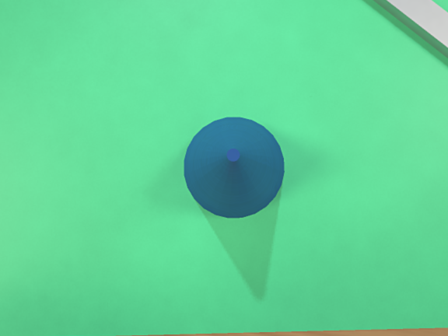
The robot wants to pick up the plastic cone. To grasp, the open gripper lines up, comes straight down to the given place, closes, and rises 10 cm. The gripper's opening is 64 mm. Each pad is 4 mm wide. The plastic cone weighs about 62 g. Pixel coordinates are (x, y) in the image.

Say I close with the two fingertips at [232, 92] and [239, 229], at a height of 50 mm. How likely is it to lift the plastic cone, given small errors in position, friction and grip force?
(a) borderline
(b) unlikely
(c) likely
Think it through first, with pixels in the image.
Way in: clear.
The fingers overlap it by 22 mm from their tips.
Width at the pads: 20 mm
Once gripped, the pads press on it about 20° from head-on.
Weight: about 62 g
Center of mass: [233, 163], 1 mm horizontally from the middle of where it's gripped
The pads can hold that.
Answer: c
